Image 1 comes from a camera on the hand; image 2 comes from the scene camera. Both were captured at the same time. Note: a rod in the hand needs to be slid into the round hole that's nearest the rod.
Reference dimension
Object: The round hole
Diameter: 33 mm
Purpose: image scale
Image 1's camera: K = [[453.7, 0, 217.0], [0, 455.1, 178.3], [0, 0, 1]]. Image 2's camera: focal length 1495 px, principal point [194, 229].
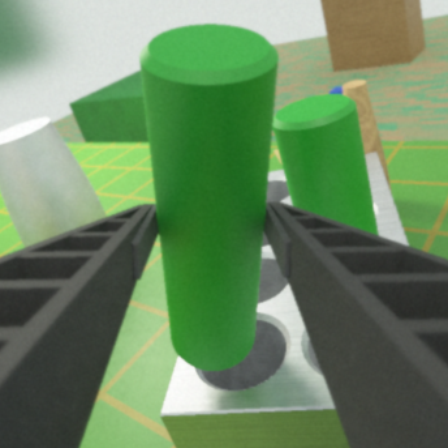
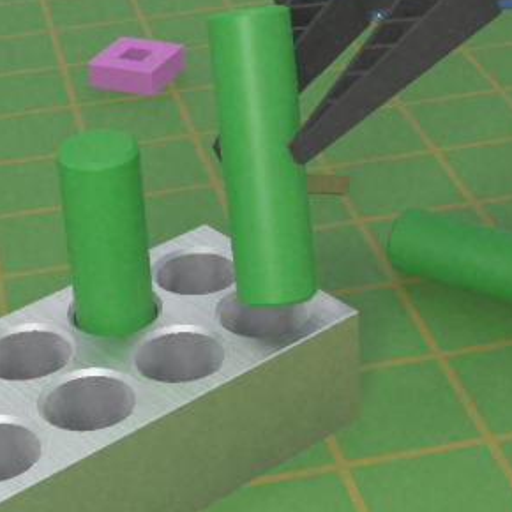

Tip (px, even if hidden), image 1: [212, 334]
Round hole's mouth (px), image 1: [241, 348]
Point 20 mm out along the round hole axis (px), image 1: [226, 306]
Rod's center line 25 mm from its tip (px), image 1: [212, 290]
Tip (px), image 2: [278, 299]
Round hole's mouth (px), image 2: [263, 310]
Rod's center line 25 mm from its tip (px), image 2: [271, 234]
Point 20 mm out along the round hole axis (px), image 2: [260, 265]
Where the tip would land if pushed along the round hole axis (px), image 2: [278, 318]
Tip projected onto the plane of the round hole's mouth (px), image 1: [219, 351]

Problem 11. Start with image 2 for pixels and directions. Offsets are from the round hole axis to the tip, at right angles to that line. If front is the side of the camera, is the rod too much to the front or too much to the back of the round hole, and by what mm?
Too much to the front, 6.0 mm.

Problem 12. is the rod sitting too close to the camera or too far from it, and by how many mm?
too close to the camera, 6.0 mm

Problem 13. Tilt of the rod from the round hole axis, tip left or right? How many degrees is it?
3.3° right

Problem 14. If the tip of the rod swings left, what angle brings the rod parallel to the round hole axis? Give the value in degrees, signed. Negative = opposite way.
3.3

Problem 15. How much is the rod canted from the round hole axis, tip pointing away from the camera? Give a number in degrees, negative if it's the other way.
-20.8

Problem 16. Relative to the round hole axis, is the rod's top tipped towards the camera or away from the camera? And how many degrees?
20.8° away

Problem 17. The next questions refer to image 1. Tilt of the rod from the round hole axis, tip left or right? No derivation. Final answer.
Left

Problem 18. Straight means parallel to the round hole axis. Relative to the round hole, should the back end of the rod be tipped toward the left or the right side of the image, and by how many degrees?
Toward the left side, 12.1 degrees

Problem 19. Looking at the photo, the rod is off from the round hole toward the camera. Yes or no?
No

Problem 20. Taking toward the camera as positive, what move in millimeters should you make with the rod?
2.8 mm
